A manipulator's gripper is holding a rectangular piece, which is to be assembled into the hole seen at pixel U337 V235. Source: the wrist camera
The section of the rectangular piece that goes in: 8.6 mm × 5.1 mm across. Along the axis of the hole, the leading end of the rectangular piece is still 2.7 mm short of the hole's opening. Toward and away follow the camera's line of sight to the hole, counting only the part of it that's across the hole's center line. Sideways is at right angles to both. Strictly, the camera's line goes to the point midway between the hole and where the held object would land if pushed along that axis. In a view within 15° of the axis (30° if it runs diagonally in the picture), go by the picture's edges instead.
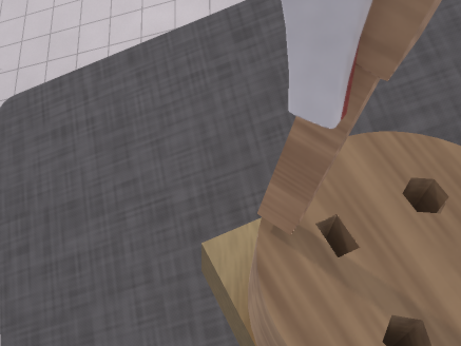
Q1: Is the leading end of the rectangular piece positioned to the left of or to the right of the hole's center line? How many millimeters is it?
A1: Left, 13 mm

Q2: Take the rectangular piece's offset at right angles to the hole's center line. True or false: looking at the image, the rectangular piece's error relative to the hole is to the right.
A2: False

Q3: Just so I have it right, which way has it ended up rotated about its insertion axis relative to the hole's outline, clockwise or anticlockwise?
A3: Anticlockwise

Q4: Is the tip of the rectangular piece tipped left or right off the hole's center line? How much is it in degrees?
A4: Left, 5.7°

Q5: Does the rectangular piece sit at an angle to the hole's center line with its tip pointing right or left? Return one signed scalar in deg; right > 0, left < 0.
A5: -5.7

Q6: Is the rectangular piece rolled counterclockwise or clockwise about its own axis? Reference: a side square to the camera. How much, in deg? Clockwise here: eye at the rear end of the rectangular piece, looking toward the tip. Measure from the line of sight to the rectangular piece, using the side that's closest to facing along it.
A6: Clockwise, 9.0°

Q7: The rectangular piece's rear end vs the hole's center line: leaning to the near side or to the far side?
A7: Far side

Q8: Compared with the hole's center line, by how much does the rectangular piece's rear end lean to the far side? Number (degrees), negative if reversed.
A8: +3.4

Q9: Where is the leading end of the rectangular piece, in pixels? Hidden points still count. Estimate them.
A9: (279, 216)

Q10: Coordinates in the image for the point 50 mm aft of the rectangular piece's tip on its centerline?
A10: (368, 30)

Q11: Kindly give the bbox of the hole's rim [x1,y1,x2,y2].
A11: [315, 214, 359, 257]

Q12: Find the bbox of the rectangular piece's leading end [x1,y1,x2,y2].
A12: [257, 198, 301, 235]

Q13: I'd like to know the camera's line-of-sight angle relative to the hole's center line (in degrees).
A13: 31.0°

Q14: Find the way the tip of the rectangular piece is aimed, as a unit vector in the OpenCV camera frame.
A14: [-0.15, 0.53, 0.83]

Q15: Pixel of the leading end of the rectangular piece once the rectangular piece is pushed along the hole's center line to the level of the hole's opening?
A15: (278, 222)

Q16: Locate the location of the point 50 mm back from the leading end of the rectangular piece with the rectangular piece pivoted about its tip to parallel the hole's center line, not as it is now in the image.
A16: (328, 30)

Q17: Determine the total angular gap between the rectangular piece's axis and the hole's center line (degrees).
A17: 6.6°
